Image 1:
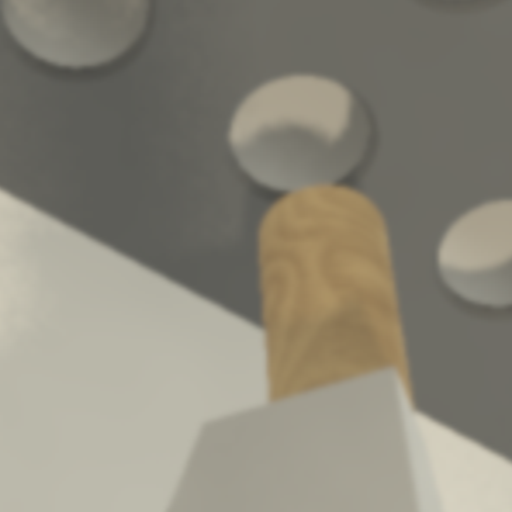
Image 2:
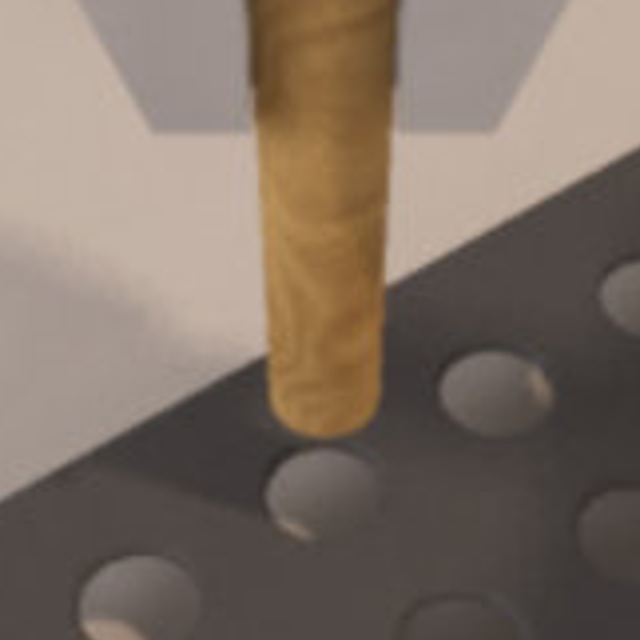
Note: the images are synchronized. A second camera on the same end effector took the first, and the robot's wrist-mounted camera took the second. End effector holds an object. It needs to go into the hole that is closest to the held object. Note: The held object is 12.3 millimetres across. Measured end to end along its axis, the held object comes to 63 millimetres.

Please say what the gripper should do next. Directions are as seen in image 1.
Move the object 1.1 mm to the left. Then guide it straight in.
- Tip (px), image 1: [322, 238]
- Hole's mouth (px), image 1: [300, 141]
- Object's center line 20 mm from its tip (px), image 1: [336, 366]
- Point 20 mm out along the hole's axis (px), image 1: [312, 249]
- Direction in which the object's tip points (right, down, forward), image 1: [-0.02, -0.58, 0.81]
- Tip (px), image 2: [324, 393]
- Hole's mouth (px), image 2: [324, 488]
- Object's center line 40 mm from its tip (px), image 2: [323, 75]
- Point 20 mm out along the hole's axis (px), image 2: [324, 377]
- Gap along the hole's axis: 18.6 mm
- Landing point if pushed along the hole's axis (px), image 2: [324, 495]
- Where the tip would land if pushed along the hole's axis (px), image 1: [310, 138]

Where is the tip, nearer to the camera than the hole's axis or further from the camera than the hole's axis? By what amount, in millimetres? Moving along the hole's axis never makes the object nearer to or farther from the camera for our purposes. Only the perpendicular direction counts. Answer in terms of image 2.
Nearer, 1.1 mm

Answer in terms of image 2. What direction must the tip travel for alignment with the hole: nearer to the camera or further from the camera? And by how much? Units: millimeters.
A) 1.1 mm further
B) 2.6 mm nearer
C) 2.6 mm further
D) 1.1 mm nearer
A
